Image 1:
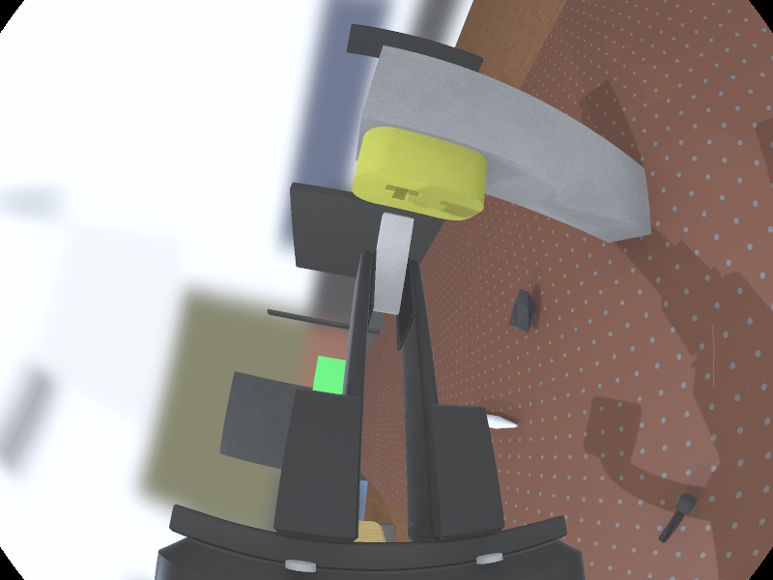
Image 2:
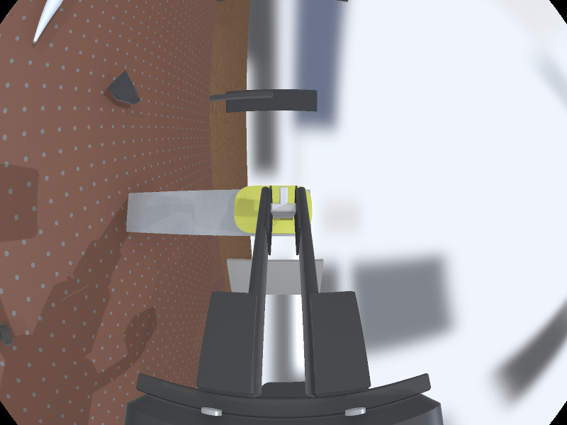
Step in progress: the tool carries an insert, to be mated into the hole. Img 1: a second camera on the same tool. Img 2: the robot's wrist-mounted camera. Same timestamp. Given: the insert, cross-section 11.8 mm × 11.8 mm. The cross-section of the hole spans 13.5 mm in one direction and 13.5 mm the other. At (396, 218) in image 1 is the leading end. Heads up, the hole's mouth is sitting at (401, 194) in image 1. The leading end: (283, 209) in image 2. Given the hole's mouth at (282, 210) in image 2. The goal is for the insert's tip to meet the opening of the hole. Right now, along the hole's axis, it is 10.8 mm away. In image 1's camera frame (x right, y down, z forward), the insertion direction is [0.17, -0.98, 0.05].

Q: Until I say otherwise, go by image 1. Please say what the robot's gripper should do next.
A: It's lined up and straight, so slide it straight in.
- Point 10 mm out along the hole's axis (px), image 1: (397, 217)
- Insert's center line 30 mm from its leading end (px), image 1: (383, 293)
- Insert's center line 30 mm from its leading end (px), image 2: (283, 201)
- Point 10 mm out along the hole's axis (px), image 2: (282, 208)
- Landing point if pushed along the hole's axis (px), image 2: (283, 211)
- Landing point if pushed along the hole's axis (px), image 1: (400, 194)

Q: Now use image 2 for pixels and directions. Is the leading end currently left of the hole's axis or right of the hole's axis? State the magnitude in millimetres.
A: Right, 0.3 mm
